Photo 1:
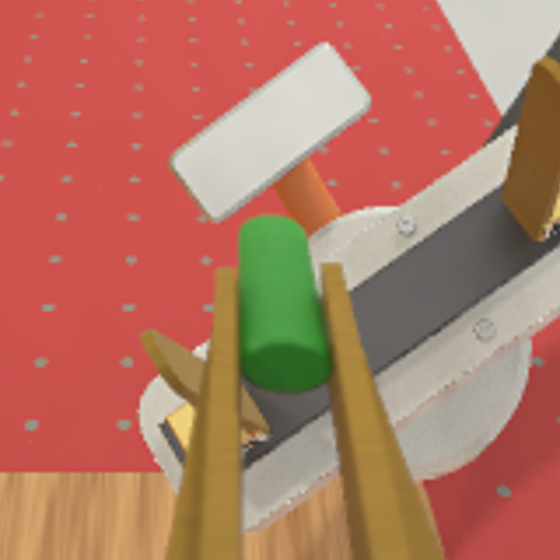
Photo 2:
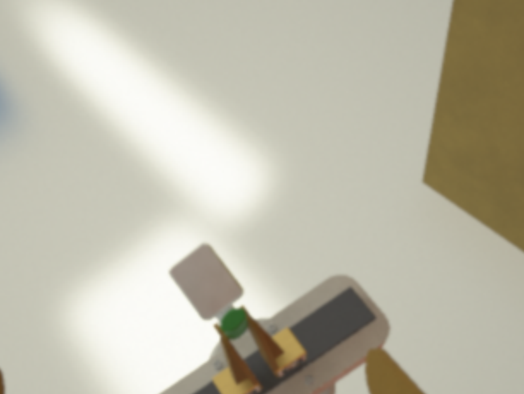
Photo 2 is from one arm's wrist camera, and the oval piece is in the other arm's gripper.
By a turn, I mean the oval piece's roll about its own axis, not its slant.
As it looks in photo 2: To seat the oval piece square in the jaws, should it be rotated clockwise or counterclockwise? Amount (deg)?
clockwise, 6.4 deg
